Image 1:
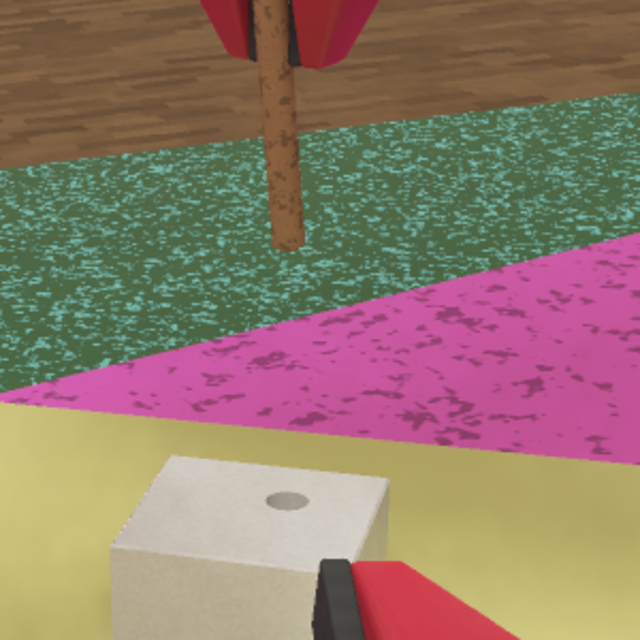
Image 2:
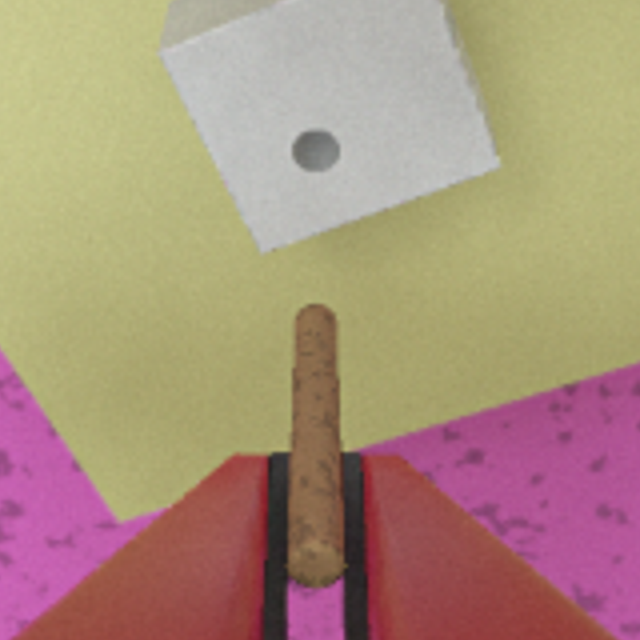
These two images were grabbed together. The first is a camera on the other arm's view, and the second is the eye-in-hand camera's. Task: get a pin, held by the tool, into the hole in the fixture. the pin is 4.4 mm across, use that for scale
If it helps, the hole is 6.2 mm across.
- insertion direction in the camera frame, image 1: [0.07, 0.90, 0.43]
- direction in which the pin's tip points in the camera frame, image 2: [0.05, -0.49, 0.87]
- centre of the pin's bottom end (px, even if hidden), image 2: (315, 320)
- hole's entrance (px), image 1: (287, 501)
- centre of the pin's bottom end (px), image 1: (288, 246)
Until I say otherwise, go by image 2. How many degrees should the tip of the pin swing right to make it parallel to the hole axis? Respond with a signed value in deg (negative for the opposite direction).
0
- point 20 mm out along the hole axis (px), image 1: (289, 373)
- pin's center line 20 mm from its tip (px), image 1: (278, 107)
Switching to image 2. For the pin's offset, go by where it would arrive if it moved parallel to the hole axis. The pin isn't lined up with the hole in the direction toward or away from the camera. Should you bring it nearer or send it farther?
Farther
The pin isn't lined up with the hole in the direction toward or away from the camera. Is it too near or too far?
Too near
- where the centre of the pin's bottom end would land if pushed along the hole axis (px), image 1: (283, 503)
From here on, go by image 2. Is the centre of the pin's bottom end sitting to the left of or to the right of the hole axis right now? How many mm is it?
0.0 mm
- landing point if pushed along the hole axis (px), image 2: (316, 145)
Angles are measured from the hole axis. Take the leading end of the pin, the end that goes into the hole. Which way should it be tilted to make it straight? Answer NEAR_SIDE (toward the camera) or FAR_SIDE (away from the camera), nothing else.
NEAR_SIDE
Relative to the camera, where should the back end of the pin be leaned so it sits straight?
Away from the camera
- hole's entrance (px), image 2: (316, 151)
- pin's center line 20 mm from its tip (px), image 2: (315, 418)
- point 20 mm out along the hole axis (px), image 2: (315, 232)
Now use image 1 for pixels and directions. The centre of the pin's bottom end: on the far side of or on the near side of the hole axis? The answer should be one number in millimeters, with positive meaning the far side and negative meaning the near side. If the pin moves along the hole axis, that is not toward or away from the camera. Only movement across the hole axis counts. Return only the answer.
-0.7
